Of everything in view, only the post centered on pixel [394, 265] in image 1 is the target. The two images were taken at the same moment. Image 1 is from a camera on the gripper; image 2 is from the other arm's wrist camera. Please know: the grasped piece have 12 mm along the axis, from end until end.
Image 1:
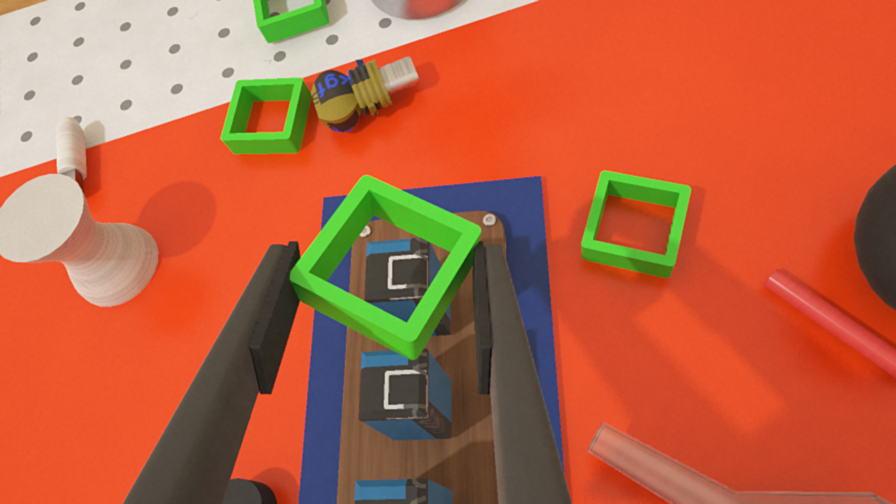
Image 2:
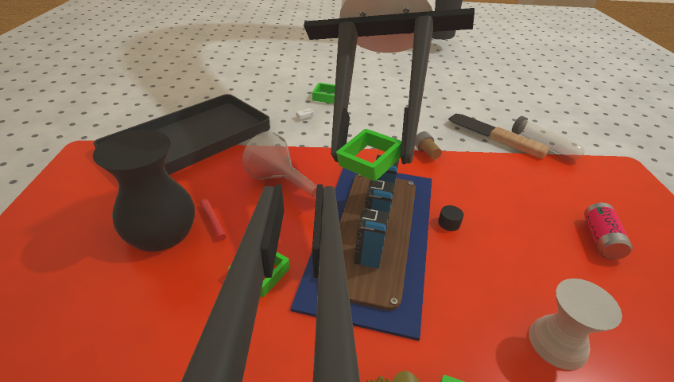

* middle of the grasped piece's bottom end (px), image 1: (390, 275)
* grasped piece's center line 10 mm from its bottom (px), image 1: (387, 256)
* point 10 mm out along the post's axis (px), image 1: (386, 252)
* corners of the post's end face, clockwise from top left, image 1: (370, 244), (420, 240), (419, 287), (368, 291)
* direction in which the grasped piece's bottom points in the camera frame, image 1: [0.00, 0.49, 0.87]
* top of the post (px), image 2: (373, 217)
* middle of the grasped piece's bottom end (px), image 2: (370, 160)
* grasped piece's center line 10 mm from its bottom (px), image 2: (369, 149)
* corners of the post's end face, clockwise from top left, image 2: (365, 208), (386, 212), (383, 226), (361, 222)
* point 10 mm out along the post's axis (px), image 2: (375, 207)
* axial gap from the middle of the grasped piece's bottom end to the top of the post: 36.5 mm
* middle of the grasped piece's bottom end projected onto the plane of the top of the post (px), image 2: (366, 198)
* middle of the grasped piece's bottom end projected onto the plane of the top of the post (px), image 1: (421, 320)
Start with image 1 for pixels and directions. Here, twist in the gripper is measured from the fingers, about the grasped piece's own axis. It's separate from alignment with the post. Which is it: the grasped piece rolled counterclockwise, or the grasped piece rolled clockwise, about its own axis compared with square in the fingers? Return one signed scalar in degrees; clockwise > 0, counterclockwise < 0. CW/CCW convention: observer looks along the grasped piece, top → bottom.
29
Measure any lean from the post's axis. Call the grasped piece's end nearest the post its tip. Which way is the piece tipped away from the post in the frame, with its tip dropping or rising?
dropping
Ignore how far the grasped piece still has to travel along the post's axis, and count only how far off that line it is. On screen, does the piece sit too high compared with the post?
No
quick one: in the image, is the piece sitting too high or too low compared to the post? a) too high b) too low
b
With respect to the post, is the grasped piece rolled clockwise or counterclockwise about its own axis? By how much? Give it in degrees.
clockwise, 29°
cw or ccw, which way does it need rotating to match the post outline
ccw
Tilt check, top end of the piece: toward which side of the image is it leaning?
Right
